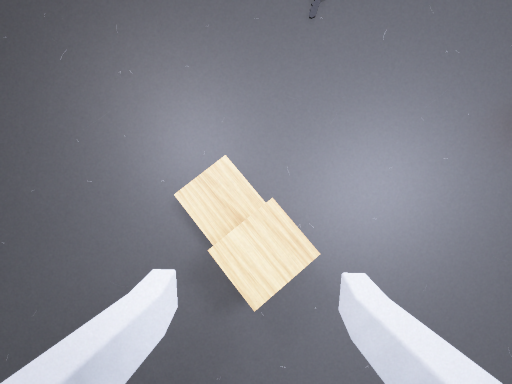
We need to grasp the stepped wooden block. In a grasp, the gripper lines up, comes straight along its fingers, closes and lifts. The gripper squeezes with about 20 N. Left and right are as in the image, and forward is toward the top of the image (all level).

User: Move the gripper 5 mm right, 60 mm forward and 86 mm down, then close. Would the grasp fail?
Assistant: Yes
